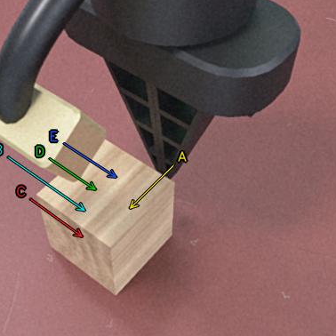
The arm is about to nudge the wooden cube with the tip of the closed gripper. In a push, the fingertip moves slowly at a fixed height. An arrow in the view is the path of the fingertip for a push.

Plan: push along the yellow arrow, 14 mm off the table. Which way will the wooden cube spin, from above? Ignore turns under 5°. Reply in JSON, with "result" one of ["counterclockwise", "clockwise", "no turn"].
{"result": "no turn"}
